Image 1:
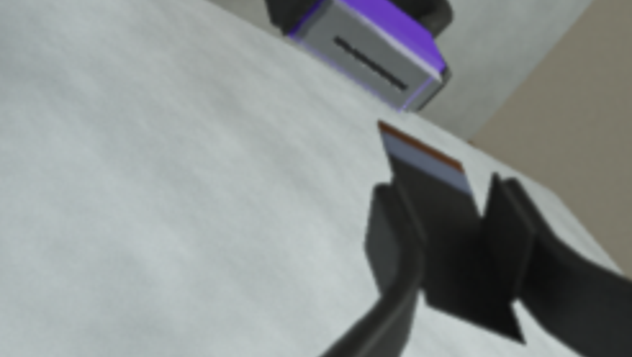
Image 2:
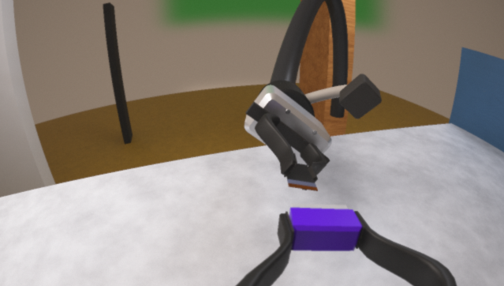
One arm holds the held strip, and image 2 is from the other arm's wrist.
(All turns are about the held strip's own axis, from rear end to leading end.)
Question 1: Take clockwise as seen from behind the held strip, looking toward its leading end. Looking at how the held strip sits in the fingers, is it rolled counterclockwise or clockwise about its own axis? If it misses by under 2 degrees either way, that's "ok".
Clockwise
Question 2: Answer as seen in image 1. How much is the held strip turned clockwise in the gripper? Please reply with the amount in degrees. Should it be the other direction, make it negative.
28.2
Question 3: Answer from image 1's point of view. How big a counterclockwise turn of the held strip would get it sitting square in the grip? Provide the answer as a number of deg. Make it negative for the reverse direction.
28.2
